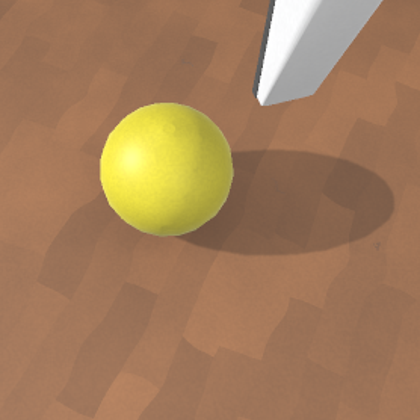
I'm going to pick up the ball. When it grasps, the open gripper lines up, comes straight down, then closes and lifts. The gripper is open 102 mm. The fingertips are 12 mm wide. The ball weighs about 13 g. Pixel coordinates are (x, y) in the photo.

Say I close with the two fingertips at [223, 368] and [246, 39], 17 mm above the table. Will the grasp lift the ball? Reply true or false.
false
